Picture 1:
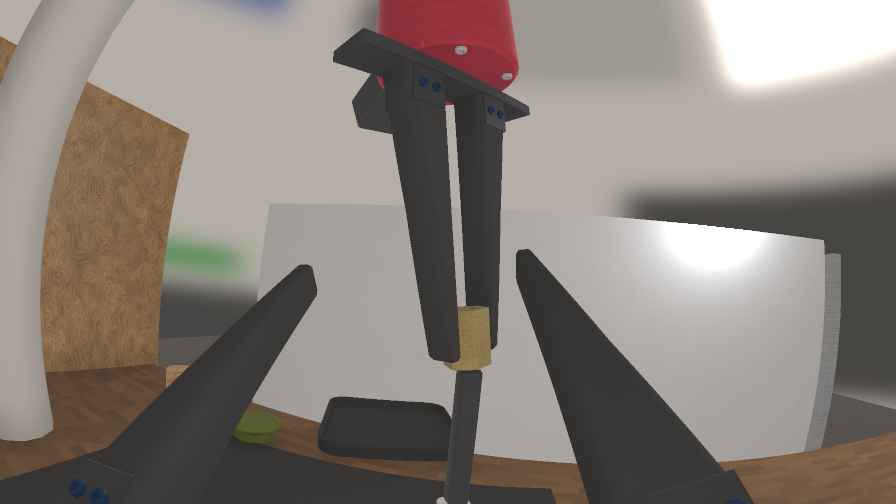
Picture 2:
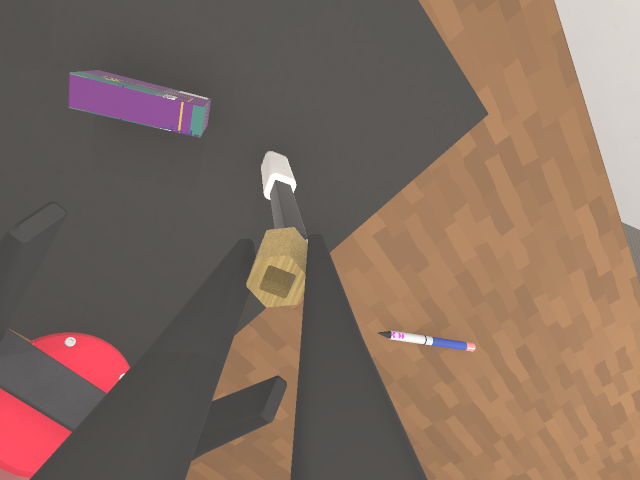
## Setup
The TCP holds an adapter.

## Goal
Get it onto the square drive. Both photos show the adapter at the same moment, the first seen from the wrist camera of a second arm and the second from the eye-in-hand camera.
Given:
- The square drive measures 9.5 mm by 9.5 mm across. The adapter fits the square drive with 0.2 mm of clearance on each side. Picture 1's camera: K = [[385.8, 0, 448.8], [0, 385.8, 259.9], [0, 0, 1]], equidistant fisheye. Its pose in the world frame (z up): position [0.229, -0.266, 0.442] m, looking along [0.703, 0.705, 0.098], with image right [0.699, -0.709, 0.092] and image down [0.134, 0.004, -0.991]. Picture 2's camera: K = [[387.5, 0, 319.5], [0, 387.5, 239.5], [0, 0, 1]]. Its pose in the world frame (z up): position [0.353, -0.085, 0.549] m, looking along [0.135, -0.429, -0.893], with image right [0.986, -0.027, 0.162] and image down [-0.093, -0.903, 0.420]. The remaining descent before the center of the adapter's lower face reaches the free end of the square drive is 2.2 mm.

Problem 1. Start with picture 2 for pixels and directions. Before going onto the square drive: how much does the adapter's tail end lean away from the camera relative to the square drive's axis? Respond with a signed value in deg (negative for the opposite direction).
-3.8
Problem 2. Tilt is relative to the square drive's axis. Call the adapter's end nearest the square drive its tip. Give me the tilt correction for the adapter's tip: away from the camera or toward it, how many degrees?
Toward the camera, 3.8°
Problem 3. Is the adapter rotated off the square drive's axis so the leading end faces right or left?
Right
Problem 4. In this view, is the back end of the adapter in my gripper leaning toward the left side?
Yes
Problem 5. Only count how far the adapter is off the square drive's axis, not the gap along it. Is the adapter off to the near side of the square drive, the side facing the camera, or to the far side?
far
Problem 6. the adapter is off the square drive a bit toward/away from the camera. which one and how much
away, 1.0 mm
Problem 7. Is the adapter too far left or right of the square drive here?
left
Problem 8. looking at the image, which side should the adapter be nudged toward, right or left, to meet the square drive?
right
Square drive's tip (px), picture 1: (469, 368)
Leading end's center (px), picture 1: (467, 364)
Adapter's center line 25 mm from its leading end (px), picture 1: (464, 310)
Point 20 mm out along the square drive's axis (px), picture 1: (473, 325)
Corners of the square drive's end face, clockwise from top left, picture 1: (458, 366), (474, 366), (481, 370), (465, 370)
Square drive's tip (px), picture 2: (292, 243)
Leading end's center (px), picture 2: (284, 250)
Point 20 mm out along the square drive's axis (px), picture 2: (298, 267)
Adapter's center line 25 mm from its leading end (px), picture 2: (277, 281)
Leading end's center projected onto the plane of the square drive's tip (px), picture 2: (283, 247)
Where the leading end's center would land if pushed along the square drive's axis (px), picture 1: (466, 369)
